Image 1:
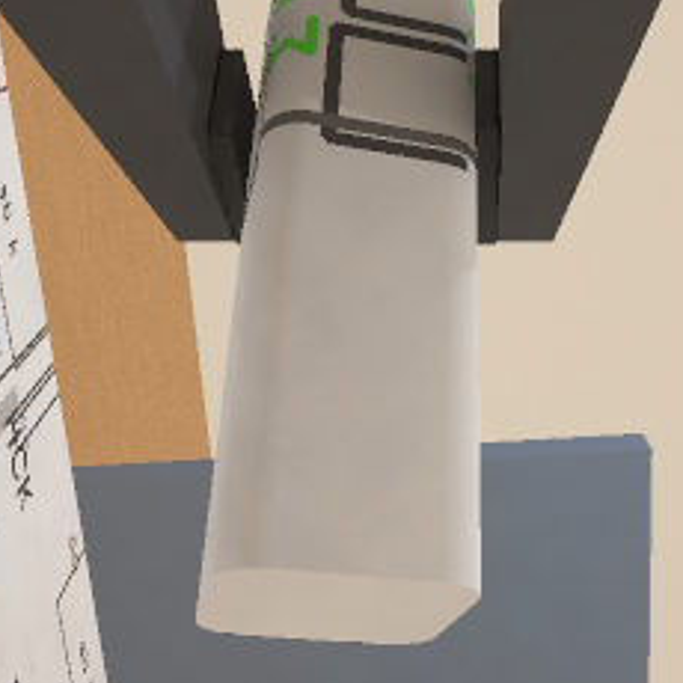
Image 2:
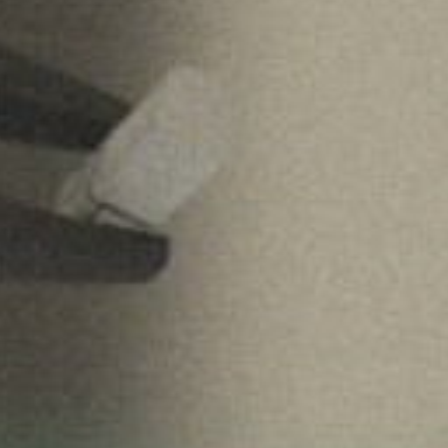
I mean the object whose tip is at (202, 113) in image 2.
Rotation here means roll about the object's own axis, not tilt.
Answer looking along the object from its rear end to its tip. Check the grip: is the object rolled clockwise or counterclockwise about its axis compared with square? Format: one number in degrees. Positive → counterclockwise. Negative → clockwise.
16
